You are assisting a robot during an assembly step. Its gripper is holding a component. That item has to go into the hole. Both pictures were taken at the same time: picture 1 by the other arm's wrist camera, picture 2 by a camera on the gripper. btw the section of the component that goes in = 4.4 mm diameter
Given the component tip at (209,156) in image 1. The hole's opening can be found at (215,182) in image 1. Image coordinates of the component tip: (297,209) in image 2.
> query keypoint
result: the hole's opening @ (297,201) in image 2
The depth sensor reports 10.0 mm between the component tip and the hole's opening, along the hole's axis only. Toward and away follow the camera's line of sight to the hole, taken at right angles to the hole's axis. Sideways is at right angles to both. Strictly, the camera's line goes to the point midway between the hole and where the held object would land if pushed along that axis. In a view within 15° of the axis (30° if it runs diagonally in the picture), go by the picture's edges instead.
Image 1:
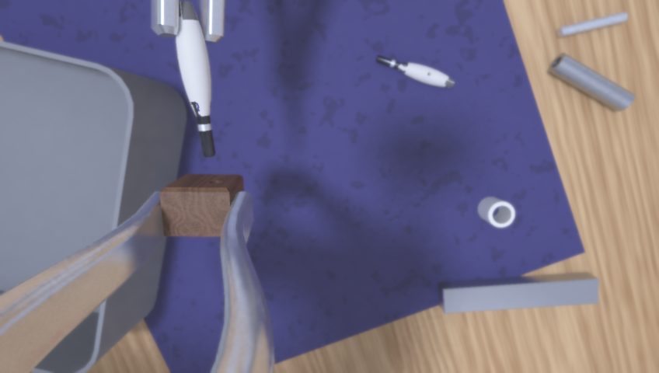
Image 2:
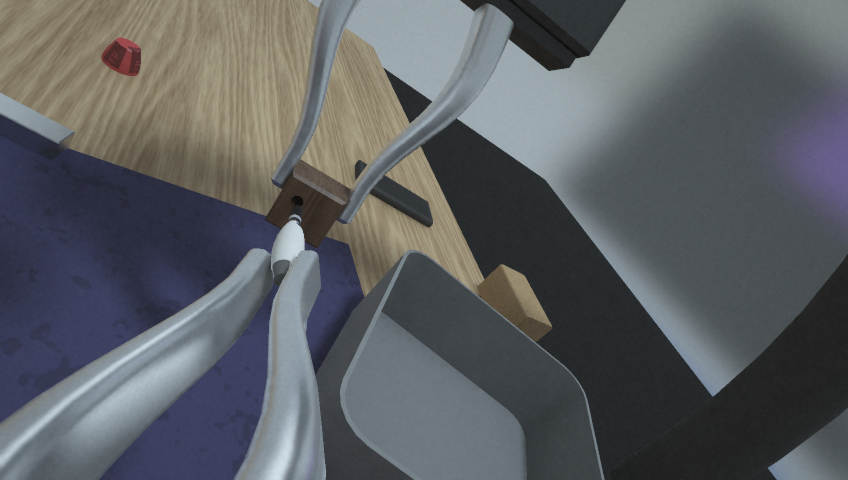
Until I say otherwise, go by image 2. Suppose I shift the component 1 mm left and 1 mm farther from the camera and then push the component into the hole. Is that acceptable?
Not yet. Swing the component's back end 5.1 degrees left, pivoting on its tip. Then make that move, and guide it straight in.
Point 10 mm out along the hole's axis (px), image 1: (214,155)
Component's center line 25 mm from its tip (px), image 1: (197,84)
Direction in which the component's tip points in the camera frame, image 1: [0.07, 0.96, 0.29]
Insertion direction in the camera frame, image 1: [-0.02, 0.97, 0.25]
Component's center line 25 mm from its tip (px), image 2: (290,239)
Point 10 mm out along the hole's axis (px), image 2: (292,211)
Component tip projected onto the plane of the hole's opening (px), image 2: (301,200)
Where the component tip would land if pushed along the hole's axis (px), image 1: (211,182)
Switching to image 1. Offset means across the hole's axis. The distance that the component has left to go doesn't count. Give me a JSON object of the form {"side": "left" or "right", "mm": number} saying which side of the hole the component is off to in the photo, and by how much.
{"side": "left", "mm": 2}
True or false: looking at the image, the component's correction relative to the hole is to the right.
True
